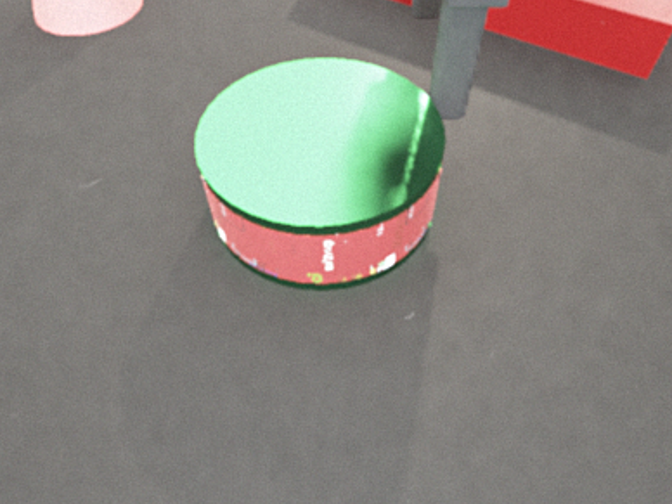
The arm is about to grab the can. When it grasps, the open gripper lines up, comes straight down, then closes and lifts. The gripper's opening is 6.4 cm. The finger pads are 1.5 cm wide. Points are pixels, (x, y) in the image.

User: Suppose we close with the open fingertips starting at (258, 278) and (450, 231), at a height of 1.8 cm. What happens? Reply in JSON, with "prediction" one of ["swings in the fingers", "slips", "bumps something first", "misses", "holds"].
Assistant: {"prediction": "slips"}
